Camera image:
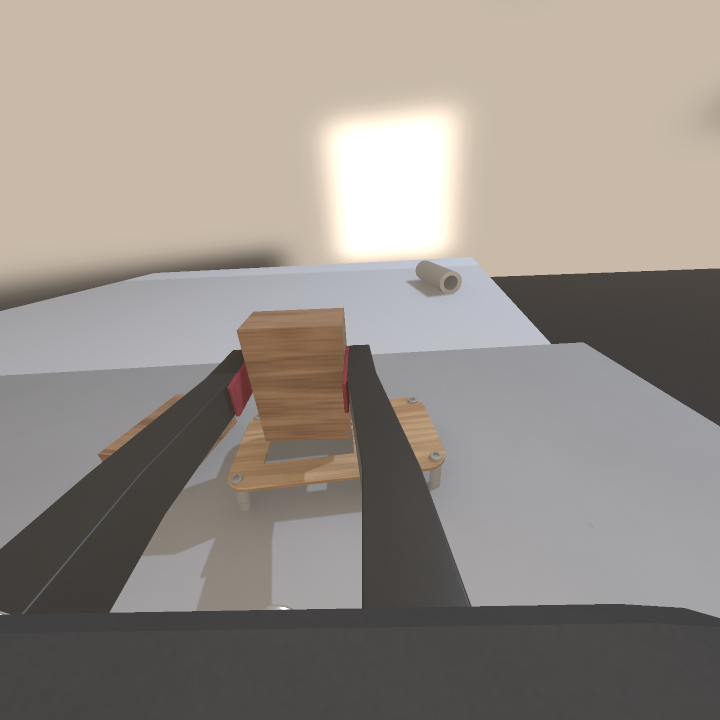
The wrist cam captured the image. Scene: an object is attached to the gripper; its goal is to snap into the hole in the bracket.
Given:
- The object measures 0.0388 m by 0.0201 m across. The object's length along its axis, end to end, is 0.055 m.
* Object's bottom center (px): (311, 425)
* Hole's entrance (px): (311, 441)
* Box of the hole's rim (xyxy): [263, 422, 354, 463]
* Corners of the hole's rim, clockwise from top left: (273, 430), (351, 422), (354, 453), (263, 463)
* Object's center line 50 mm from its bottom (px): (295, 330)
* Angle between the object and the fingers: 90.0 degrees
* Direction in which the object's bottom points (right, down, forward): [0.05, 0.87, 0.49]
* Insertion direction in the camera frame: [0.08, 0.90, 0.44]
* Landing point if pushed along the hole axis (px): (314, 442)
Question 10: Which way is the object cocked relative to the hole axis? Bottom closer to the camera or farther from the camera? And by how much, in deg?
Farther, 3.5 degrees
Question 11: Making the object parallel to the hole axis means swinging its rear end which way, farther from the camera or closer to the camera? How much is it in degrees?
Farther, 3.5 degrees
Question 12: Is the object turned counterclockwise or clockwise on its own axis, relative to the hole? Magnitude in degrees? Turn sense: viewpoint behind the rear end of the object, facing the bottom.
Clockwise, 4.8 degrees
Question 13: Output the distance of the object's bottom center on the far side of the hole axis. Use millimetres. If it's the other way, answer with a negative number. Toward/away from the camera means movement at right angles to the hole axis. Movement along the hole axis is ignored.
-1
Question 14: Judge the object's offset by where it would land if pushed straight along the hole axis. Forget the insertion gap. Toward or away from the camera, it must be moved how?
Away from the camera
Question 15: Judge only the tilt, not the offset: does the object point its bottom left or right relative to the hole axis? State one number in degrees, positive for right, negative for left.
-0.8
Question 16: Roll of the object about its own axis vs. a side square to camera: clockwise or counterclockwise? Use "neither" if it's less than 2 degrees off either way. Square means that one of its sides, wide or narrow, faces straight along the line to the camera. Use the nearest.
Clockwise
